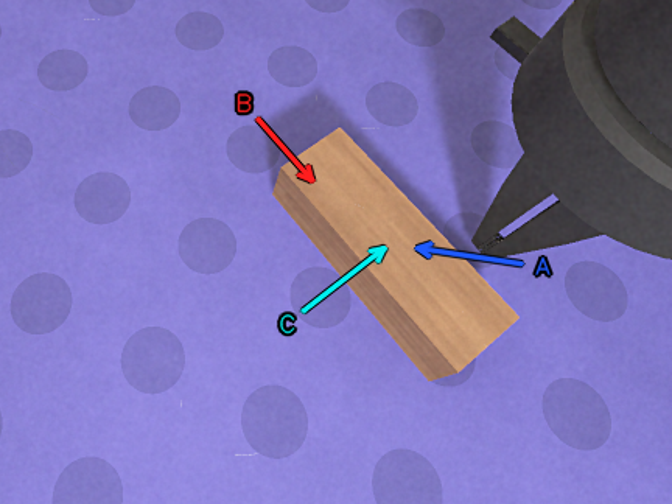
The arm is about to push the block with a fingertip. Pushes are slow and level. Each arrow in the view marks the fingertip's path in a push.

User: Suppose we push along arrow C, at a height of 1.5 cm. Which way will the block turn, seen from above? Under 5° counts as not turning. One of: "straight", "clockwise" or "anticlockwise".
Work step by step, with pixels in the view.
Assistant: The push goes from (303, 310) to (384, 248).
In the view, it goes mostly right.
The center of mass is at (382, 249).
The push's line passes through the center of mass.
Pushing right, through the center of mass, slides it with almost no turn.
Answer: straight
